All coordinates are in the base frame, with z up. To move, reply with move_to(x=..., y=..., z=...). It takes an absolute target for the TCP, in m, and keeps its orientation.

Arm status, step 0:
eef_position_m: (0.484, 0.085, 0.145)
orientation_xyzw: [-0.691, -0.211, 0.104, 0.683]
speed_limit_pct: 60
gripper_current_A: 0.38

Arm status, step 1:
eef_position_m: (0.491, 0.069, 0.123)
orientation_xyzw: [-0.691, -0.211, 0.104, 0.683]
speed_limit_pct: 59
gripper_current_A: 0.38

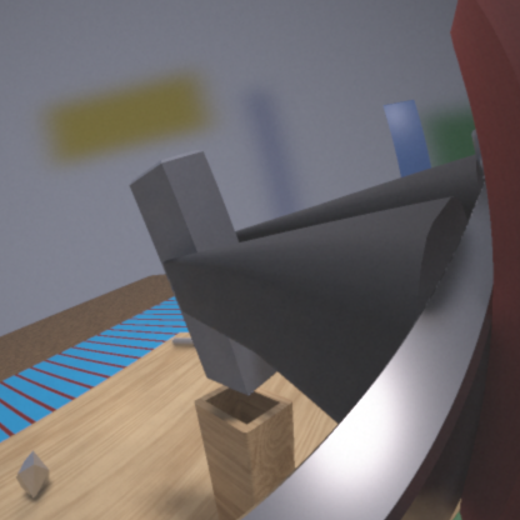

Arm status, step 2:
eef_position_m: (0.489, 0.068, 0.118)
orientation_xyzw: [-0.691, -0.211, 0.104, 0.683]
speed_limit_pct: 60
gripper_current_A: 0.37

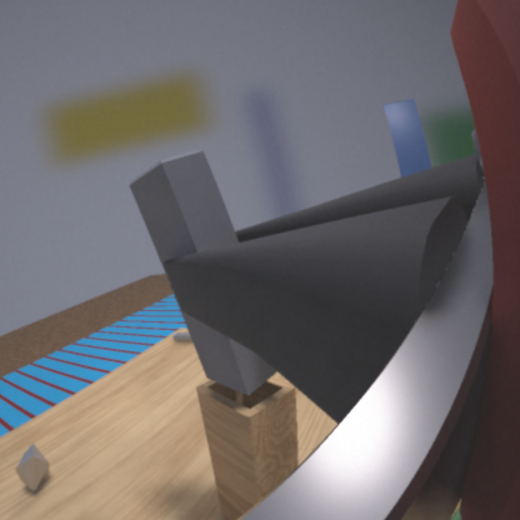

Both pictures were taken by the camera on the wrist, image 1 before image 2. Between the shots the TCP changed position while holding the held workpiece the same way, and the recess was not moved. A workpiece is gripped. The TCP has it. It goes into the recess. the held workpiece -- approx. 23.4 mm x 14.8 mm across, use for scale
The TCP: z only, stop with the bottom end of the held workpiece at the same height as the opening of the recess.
move_to(x=0.489, y=0.068, z=0.113)
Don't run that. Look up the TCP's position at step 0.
(0.484, 0.085, 0.145)
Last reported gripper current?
0.37 A
